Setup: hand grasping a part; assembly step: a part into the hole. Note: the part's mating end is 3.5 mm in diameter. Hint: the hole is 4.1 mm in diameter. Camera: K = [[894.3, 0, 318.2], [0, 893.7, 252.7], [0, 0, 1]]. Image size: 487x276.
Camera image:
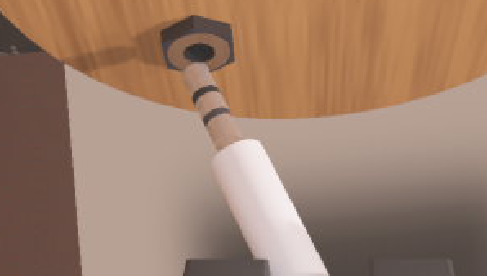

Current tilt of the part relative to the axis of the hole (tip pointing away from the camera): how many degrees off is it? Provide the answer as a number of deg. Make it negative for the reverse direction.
+1.8
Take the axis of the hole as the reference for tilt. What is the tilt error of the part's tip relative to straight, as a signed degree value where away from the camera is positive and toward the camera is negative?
+1.8°
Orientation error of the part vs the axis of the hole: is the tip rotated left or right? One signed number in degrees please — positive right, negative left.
-17.8
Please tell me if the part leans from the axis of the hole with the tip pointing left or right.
Left
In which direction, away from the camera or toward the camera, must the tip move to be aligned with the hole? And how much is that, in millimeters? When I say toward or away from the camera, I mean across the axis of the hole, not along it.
0 mm
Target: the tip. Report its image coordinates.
[192, 69]
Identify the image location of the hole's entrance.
[199, 53]
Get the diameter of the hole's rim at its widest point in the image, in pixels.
33 px
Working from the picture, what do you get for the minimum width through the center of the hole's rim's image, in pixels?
19 px
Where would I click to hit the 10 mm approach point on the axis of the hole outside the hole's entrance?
[205, 120]
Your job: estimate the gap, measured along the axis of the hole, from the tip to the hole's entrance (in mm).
3 mm
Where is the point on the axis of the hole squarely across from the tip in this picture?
[200, 70]
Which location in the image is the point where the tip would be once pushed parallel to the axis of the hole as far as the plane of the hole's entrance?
[190, 51]
